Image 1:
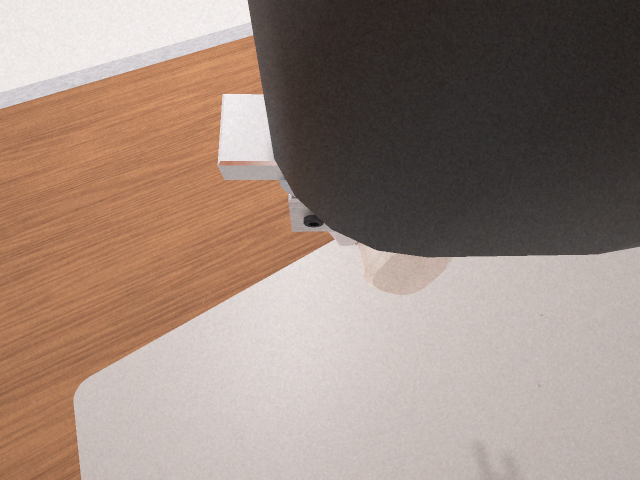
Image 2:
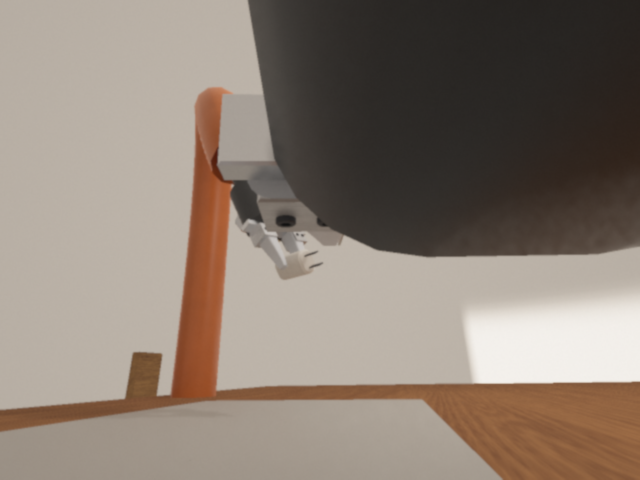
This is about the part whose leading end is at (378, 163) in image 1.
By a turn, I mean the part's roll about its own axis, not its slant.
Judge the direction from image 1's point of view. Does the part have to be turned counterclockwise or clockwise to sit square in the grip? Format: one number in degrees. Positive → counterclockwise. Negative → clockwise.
26

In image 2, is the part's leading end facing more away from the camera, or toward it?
Toward
